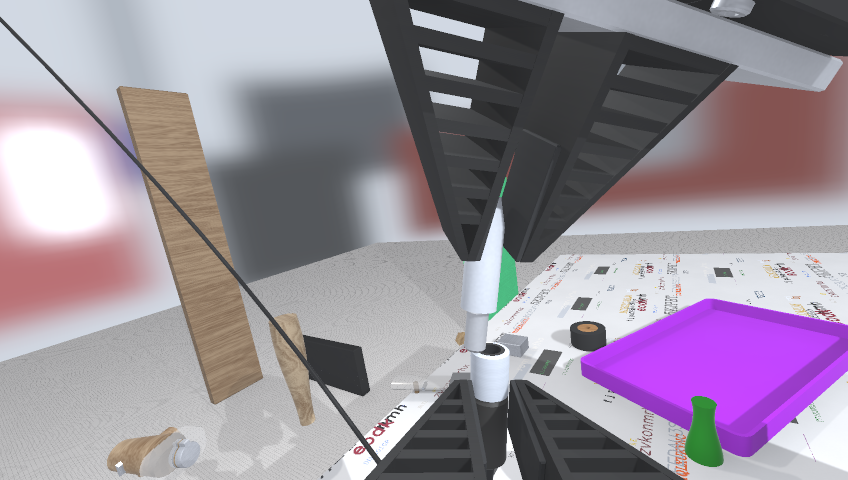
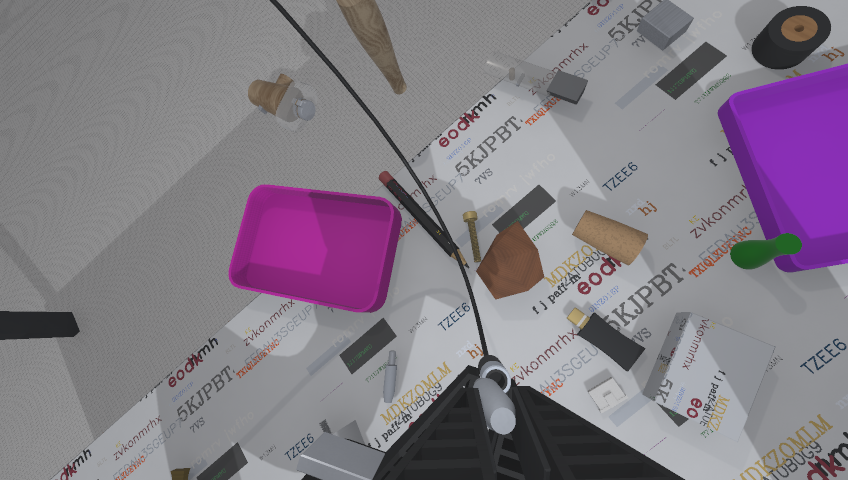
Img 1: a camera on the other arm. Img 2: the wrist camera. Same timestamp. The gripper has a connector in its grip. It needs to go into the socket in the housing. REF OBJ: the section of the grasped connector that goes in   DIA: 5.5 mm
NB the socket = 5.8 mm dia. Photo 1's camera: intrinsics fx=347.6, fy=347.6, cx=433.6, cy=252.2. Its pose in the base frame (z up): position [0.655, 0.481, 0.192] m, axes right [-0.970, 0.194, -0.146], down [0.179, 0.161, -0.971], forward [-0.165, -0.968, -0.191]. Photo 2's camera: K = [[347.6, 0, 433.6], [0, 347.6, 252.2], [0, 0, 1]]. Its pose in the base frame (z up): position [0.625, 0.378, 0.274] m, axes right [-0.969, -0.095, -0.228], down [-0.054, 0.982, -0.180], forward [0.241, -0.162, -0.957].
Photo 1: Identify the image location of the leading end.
(474, 349)
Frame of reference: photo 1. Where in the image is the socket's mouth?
(490, 349)
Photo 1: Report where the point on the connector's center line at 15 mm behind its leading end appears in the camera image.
(479, 292)
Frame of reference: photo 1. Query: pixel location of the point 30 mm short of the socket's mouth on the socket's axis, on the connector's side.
(492, 235)
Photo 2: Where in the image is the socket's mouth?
(496, 380)
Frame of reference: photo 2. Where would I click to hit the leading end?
(481, 385)
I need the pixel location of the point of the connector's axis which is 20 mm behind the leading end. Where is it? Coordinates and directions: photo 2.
(490, 400)
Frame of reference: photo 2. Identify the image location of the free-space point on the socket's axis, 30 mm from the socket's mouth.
(506, 402)
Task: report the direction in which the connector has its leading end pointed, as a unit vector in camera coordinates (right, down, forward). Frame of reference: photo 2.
[0.01, 0.17, 0.99]
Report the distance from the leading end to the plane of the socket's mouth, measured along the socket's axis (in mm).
1.2
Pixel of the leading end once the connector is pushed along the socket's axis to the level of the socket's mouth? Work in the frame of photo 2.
(481, 384)
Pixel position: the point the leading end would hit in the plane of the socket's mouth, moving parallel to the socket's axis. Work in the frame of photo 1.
(474, 354)
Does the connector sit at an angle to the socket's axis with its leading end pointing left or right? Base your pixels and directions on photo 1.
Left
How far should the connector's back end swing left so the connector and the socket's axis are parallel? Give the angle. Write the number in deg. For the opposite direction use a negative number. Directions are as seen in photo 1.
4.2
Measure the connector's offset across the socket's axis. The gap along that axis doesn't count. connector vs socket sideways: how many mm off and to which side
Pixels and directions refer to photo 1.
4.0 mm, left
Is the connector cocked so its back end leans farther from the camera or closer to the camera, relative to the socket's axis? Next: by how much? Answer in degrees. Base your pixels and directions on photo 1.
1.7° farther
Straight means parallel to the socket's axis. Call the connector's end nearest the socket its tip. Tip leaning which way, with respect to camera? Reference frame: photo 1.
Toward the camera.
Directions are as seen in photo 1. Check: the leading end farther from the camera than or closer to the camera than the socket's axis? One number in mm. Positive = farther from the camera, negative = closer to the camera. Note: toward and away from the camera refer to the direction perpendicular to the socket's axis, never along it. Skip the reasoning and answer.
-3.5
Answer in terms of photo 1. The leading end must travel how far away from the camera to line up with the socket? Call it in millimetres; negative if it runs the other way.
3.5
